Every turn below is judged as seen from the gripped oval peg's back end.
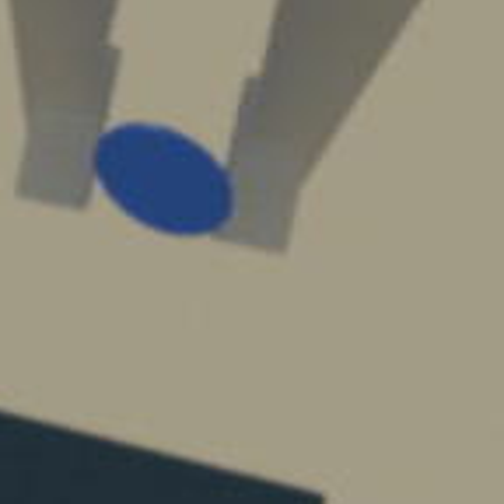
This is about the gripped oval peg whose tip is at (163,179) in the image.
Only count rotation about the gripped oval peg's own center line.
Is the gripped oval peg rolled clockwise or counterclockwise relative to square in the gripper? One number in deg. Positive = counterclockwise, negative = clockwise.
+19
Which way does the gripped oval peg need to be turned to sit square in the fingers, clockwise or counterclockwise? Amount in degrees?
Clockwise, 19°
